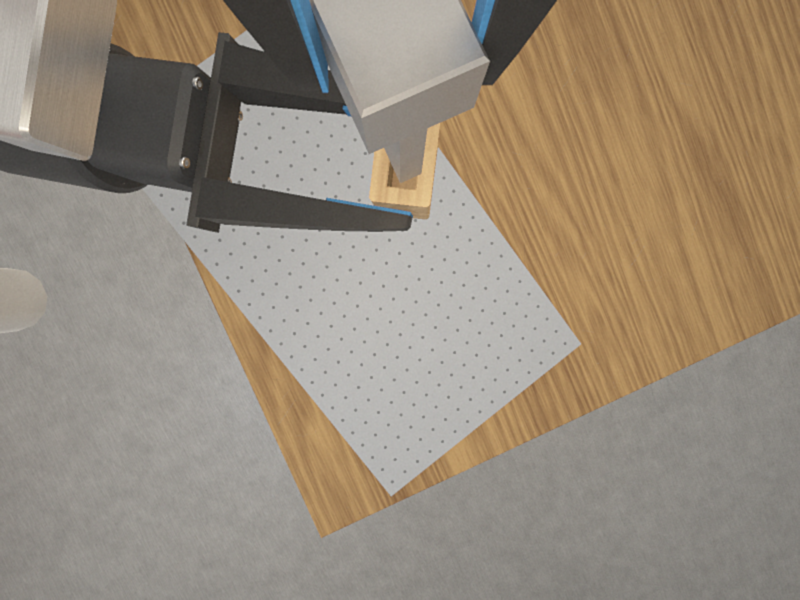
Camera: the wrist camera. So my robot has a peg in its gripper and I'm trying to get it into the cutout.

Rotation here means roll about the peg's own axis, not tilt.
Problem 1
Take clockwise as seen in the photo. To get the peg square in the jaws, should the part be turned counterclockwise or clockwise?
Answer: Clockwise
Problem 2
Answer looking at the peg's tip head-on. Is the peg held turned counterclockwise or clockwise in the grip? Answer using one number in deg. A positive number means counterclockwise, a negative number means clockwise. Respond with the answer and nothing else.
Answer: -23
